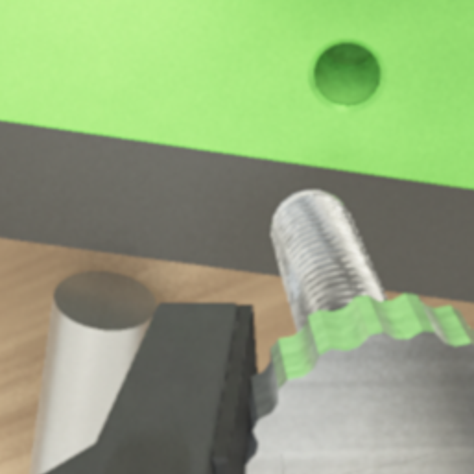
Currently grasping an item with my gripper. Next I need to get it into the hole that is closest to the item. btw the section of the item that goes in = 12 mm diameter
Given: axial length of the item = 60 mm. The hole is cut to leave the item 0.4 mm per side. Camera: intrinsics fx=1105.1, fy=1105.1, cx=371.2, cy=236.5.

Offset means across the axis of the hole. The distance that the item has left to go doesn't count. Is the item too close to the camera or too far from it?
Too far
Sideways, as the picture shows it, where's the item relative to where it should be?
Too far left
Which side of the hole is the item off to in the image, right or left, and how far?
Left, 4.2 mm
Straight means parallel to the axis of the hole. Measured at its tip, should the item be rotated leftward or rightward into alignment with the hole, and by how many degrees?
Rightward, 10.0°
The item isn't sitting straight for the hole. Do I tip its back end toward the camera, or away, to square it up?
Away
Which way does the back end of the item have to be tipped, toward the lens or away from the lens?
Away from the lens
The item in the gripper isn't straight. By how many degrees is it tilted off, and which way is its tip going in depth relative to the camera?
8.3°, tip away from the camera
